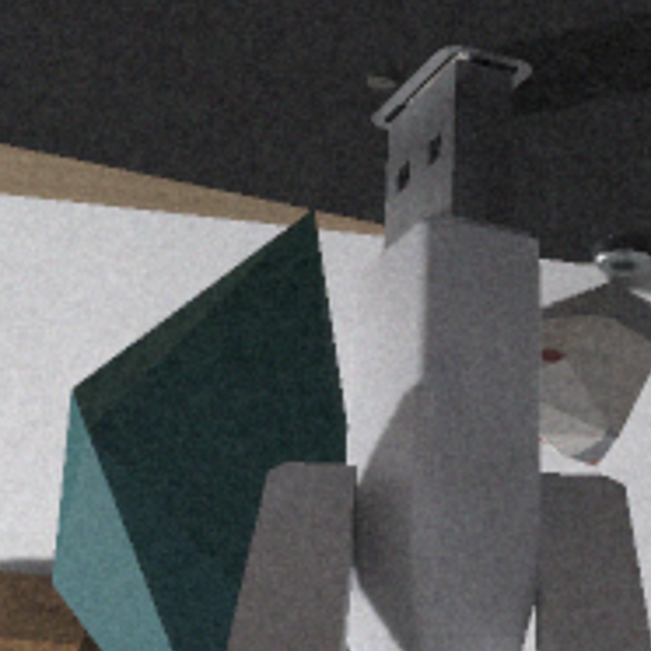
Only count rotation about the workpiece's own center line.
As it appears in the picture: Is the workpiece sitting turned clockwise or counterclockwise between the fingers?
clockwise
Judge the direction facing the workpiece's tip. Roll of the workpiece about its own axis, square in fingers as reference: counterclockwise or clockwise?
counterclockwise
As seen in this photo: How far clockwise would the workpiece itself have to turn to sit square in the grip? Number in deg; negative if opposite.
-24
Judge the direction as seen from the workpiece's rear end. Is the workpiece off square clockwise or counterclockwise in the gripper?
clockwise
